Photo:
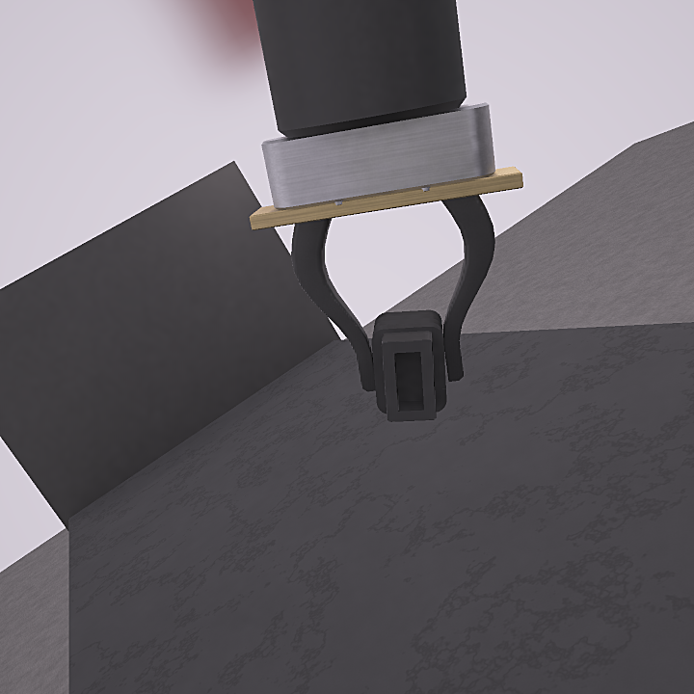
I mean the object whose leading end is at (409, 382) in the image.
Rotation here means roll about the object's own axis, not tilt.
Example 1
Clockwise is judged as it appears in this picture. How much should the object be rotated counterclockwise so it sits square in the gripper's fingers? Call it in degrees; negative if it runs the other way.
5
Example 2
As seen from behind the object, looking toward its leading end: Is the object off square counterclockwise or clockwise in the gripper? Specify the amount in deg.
5° counterclockwise
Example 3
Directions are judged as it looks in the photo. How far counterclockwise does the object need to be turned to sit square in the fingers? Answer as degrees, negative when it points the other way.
5
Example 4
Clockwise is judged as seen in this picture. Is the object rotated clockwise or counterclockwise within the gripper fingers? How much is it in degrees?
5° clockwise
